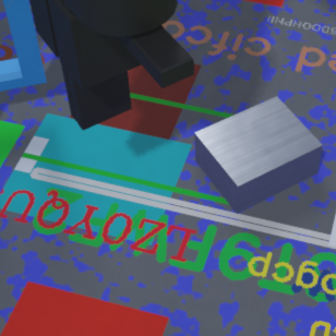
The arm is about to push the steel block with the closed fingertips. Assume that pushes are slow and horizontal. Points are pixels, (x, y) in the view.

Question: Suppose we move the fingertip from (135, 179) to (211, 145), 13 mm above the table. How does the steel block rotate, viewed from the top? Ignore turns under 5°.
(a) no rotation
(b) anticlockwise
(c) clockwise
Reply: c
